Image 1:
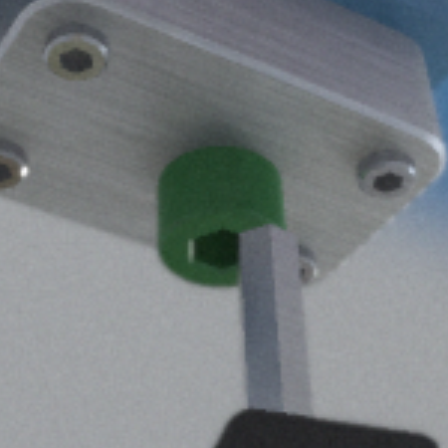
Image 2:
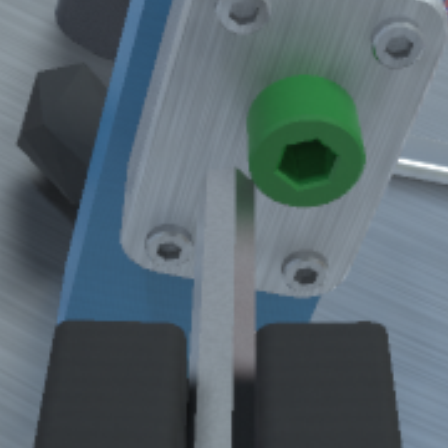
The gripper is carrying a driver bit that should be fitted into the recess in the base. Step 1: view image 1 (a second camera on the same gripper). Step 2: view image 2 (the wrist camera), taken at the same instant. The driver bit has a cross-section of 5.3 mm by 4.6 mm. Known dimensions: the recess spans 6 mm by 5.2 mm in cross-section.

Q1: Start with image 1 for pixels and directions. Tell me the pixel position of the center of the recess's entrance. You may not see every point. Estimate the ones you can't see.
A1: (222, 252)
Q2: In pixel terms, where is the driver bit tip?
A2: (266, 241)
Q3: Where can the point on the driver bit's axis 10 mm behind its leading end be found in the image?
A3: (273, 347)
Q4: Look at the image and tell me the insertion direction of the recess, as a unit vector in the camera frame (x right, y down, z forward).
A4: [-0.01, -0.68, 0.73]
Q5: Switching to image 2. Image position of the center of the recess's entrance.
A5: (307, 164)
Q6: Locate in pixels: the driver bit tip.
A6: (226, 185)
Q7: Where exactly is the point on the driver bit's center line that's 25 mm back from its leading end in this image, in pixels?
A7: (221, 390)
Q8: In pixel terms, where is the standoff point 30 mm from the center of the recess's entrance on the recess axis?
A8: (335, 398)
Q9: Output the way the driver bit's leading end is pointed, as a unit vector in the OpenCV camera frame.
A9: [0.00, -0.46, 0.89]
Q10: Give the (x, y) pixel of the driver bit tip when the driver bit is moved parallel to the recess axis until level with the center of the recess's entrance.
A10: (226, 156)
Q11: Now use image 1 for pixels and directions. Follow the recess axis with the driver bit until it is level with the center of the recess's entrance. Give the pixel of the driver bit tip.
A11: (262, 198)
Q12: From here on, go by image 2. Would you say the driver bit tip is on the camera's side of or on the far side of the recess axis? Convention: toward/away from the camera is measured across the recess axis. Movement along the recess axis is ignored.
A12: camera's side
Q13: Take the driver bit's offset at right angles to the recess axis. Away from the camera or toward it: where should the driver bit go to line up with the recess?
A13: Away from it
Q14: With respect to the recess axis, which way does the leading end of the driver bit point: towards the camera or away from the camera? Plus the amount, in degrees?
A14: towards, 1 deg
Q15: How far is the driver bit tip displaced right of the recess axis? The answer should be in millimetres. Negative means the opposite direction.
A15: -7.9
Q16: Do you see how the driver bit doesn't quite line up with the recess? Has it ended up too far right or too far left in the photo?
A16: It's ended up too far left.
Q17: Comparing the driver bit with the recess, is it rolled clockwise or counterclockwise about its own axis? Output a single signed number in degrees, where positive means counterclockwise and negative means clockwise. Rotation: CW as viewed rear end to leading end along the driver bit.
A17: -3
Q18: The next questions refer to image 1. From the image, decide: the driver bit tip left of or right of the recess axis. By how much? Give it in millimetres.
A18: right, 3.7 mm
